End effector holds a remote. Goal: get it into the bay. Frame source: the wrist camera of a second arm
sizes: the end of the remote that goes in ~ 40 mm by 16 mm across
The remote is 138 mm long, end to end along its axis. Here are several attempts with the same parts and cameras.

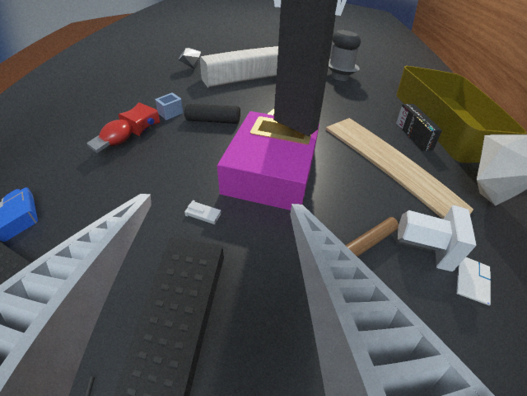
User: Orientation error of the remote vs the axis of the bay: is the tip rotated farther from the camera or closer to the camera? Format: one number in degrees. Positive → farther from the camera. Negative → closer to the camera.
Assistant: 0

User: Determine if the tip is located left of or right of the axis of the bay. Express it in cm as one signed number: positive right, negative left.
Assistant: 1.18

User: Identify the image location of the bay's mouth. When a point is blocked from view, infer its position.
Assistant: [282, 129]

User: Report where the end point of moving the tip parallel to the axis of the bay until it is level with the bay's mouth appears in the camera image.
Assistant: [294, 129]

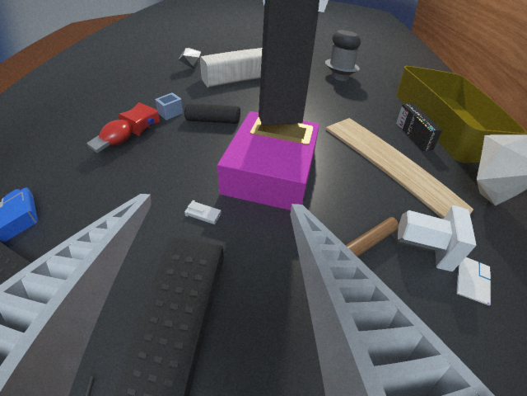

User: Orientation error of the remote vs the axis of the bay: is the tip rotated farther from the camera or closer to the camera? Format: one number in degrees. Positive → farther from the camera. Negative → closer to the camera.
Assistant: 0

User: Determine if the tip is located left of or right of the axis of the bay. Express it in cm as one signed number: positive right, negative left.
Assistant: -0.28

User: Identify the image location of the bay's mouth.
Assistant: [282, 129]

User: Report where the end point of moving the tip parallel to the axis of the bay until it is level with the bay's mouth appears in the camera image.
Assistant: [280, 123]

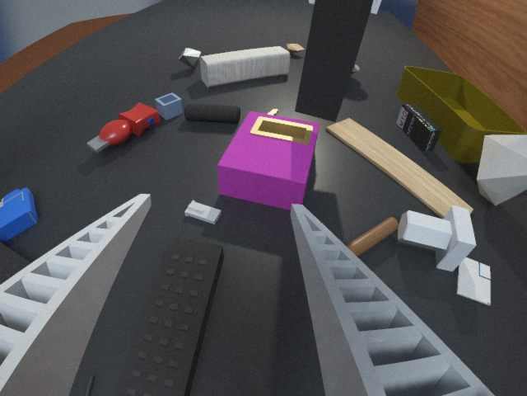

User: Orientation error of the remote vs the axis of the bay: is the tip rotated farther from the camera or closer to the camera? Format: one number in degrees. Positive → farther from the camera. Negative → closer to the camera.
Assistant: 11

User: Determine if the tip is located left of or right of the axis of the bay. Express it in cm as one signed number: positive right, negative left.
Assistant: 2.98

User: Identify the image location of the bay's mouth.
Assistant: [282, 129]

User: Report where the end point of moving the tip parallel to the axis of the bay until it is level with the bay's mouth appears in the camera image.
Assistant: [314, 124]

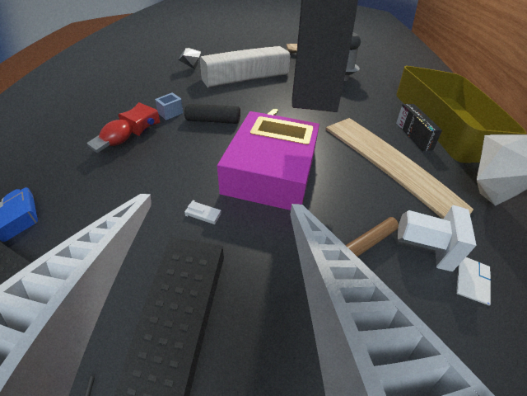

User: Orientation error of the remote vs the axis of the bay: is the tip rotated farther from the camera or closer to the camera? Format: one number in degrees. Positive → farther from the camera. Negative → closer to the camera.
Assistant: 0

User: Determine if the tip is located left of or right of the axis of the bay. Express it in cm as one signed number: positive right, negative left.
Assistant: 2.63

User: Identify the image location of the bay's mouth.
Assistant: [282, 129]

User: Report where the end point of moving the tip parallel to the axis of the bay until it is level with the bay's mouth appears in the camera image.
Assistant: [310, 133]

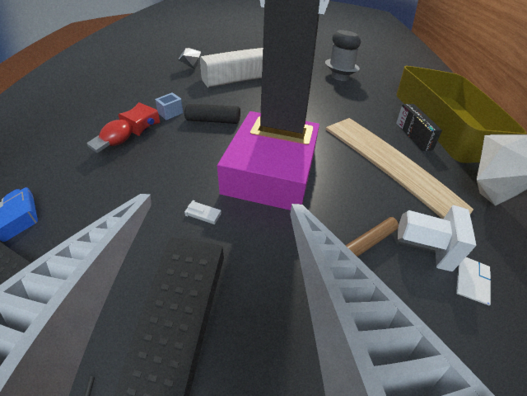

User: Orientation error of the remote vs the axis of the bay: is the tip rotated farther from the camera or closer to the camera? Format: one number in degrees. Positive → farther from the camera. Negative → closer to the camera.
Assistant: 0

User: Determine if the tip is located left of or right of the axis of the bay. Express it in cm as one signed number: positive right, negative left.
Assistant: 0.00

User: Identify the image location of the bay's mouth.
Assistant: [282, 129]

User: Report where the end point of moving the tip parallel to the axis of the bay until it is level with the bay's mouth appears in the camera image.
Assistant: [282, 129]

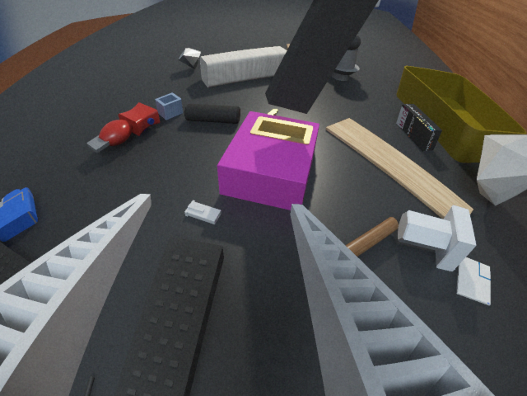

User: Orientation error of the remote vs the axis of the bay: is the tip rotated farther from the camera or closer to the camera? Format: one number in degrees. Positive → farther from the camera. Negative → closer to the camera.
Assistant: 2

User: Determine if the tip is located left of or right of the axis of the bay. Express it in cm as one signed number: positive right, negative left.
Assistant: 0.09

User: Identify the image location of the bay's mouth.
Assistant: [282, 129]

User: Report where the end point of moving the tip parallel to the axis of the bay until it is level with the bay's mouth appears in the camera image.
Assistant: [283, 125]

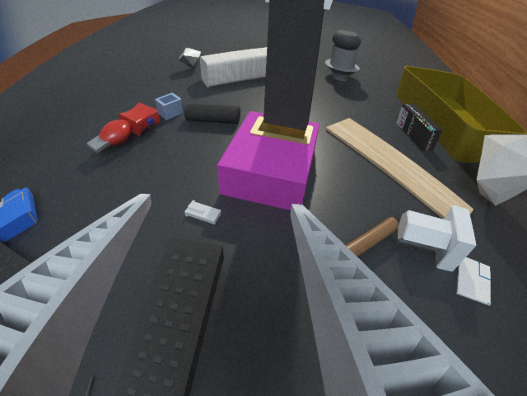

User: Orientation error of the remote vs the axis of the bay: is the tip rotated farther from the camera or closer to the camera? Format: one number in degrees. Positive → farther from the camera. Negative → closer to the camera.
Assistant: -1

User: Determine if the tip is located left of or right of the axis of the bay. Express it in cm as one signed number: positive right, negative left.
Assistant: 0.29

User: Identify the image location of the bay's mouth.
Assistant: [282, 129]

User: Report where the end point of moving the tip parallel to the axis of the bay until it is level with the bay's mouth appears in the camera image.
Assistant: [285, 130]

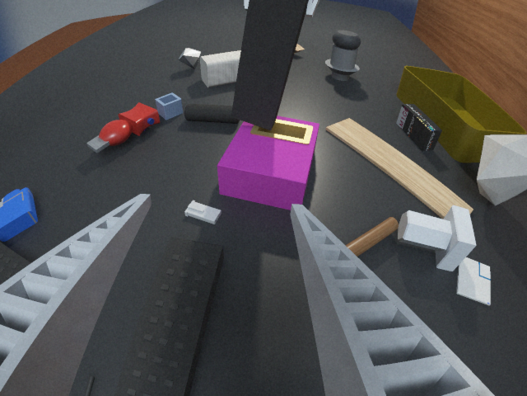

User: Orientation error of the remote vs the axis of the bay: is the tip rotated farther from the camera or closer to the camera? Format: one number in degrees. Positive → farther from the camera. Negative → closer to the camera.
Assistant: 7

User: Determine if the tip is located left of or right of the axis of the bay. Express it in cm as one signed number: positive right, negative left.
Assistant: -2.81

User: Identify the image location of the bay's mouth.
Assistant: [282, 129]

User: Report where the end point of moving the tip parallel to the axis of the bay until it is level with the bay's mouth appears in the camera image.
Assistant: [253, 123]
